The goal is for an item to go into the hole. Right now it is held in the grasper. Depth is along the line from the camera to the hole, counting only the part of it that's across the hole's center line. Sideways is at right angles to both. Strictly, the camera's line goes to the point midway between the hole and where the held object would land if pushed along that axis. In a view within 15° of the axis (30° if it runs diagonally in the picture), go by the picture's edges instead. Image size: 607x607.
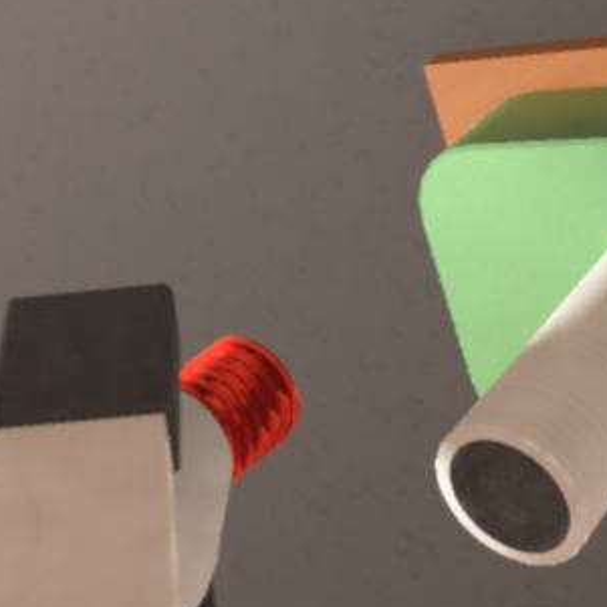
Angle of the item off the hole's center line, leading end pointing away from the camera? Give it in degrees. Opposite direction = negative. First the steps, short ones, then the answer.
If it were straight, the item would be seen about 51° from end-on
It's seen about 47° from end-on
Its tail end leans 51 - 47 = 4° nearer to the camera, so its leading end points further from the camera
Answer: 4
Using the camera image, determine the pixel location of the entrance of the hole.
[507, 497]
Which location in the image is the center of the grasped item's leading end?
[254, 387]
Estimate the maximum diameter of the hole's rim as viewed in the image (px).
140
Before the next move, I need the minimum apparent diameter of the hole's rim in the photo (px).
89
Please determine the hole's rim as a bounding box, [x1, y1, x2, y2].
[448, 439, 569, 553]
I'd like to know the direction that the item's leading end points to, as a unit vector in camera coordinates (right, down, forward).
[0.62, -0.29, 0.73]
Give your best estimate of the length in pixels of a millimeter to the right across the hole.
9.7
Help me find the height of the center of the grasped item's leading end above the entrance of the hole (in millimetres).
3.4
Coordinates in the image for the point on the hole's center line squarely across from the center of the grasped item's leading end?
[493, 515]
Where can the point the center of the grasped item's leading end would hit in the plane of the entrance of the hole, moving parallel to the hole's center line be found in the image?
[270, 372]
